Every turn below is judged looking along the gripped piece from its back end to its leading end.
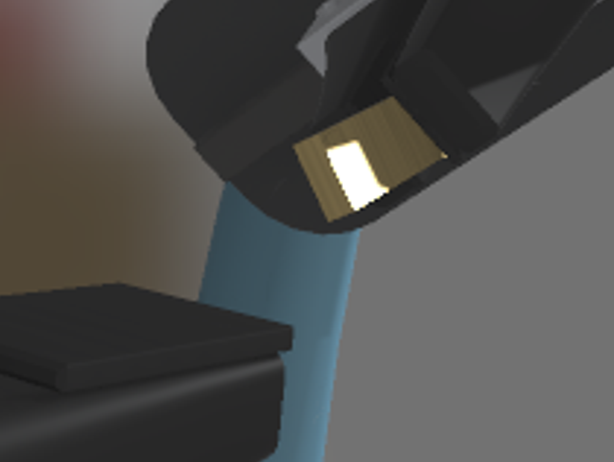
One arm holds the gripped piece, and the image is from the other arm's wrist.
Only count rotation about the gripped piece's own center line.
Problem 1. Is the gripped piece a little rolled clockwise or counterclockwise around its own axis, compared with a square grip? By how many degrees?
9° counterclockwise
